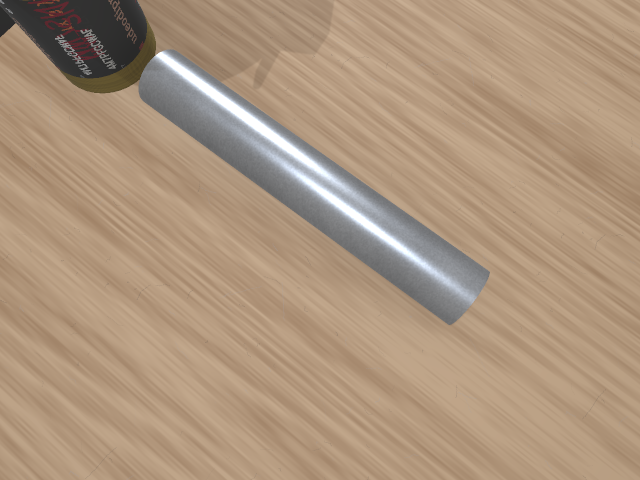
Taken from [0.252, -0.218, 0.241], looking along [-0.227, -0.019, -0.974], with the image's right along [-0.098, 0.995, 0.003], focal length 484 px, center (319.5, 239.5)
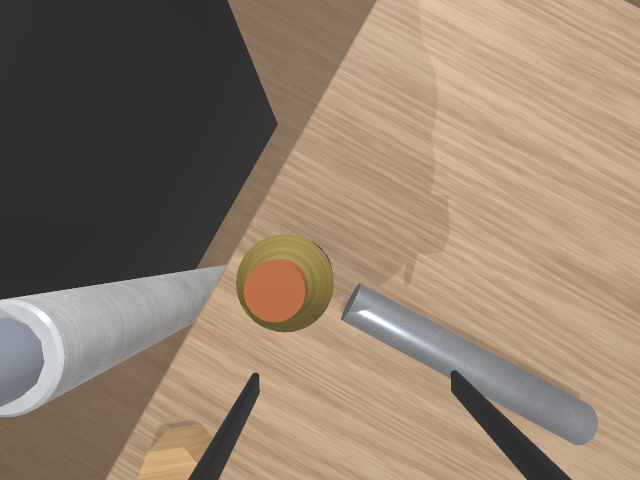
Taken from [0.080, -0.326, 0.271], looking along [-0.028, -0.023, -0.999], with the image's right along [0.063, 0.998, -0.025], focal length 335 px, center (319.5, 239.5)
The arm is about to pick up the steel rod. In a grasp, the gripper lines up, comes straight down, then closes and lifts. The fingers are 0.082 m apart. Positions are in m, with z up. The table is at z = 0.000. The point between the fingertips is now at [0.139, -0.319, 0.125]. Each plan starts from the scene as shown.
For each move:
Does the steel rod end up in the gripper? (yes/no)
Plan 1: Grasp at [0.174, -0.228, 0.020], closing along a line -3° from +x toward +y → no
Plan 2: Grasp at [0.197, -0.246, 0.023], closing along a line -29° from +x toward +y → no
